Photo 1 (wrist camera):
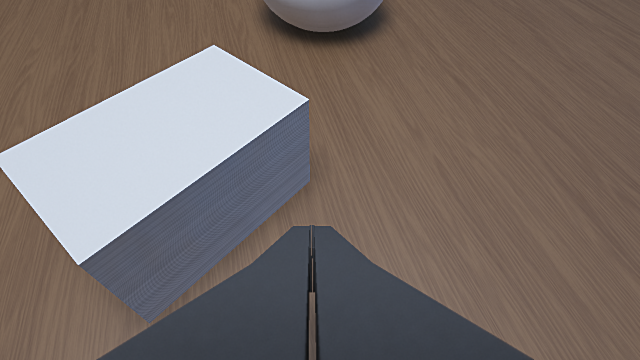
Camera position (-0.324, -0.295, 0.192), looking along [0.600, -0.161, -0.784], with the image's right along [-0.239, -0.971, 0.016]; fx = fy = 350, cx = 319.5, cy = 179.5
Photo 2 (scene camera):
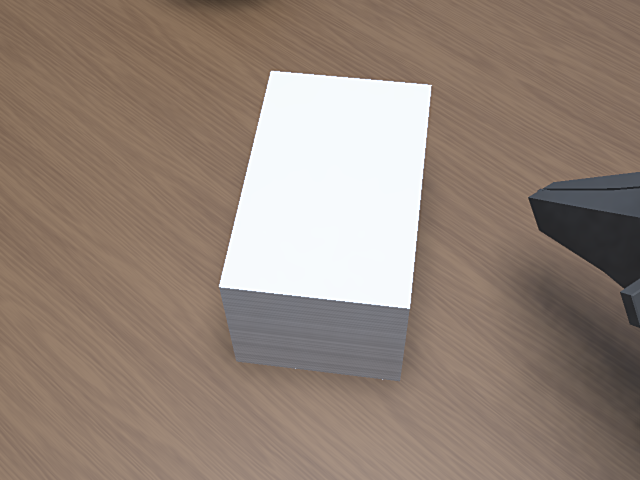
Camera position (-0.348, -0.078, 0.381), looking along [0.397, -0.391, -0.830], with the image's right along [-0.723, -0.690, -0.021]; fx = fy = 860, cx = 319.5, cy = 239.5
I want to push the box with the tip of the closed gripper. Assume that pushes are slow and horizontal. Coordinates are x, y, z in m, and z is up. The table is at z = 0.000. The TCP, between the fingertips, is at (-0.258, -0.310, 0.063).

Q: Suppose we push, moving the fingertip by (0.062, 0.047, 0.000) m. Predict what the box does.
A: It slides along with almost no turn.

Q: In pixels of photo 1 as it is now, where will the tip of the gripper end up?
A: (191, 154)

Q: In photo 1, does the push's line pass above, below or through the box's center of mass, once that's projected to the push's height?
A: Through it
